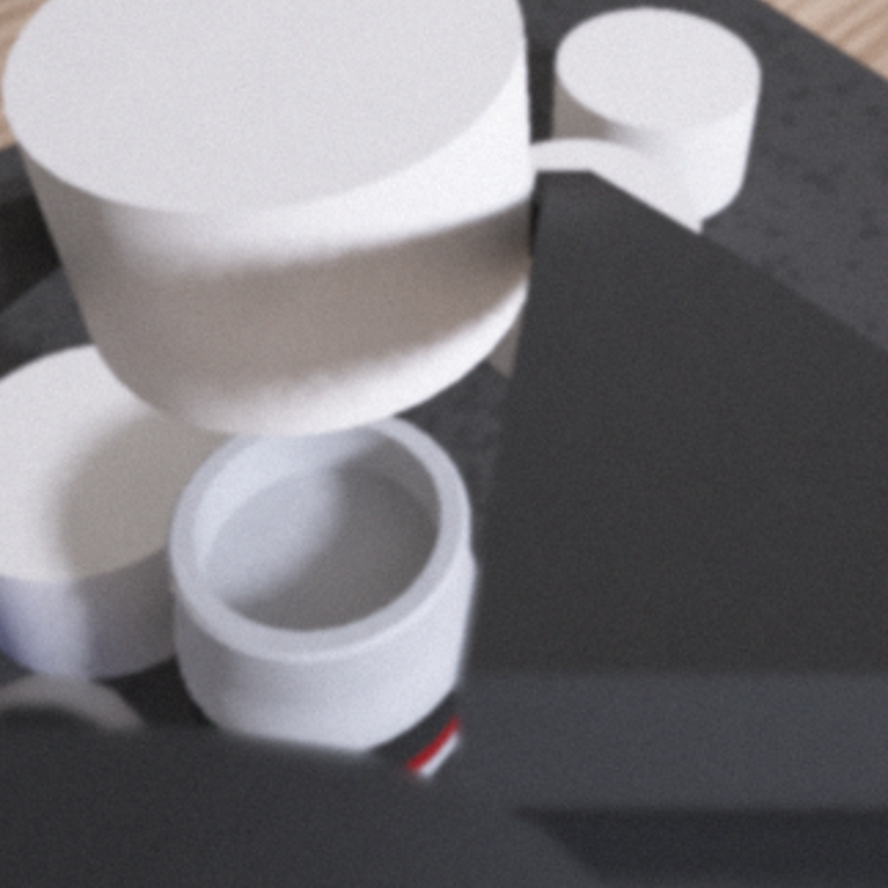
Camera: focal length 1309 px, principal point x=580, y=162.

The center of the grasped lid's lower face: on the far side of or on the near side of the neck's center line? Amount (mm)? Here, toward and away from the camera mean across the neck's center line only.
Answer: near side, 12 mm
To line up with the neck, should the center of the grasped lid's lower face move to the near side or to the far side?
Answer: far side
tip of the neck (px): x=319, y=519
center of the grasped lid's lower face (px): x=313, y=259
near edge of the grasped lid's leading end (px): x=334, y=432
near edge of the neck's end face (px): x=332, y=649
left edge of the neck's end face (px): x=170, y=544
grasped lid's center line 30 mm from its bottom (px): x=270, y=48
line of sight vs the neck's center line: 35°
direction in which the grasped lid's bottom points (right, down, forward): [0.01, 0.76, 0.66]
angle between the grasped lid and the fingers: 59°
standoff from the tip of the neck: 68 mm
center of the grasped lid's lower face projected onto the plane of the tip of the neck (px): x=347, y=586
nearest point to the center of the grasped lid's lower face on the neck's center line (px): x=280, y=191
